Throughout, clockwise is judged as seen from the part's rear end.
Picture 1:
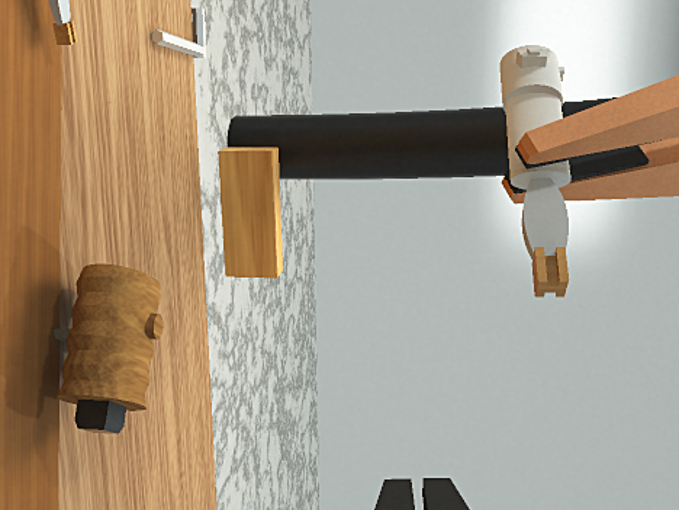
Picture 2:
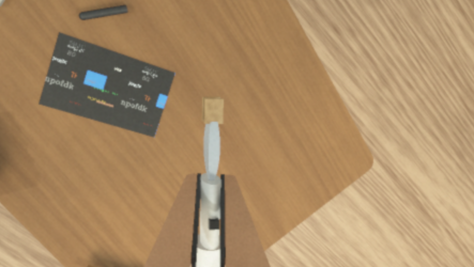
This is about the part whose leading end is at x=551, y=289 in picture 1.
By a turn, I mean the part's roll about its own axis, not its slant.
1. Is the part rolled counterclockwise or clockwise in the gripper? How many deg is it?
Clockwise, 12°
